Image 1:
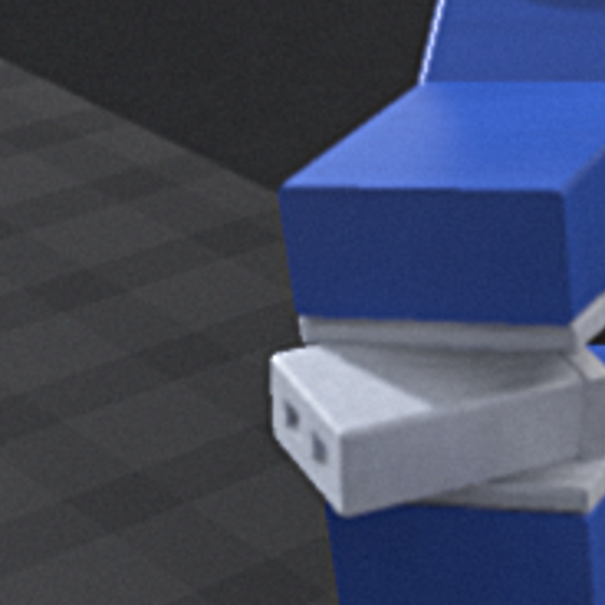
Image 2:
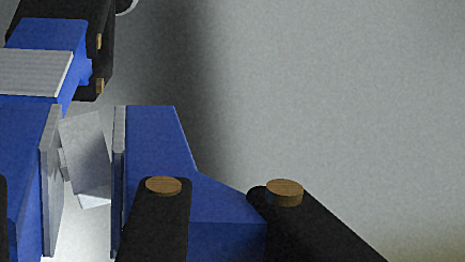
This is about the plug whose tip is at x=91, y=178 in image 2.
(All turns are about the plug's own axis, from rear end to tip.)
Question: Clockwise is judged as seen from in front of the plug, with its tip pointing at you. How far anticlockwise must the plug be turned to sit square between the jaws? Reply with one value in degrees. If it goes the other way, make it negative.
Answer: 16
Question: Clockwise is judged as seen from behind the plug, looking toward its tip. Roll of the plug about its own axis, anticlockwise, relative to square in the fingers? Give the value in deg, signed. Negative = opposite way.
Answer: 16
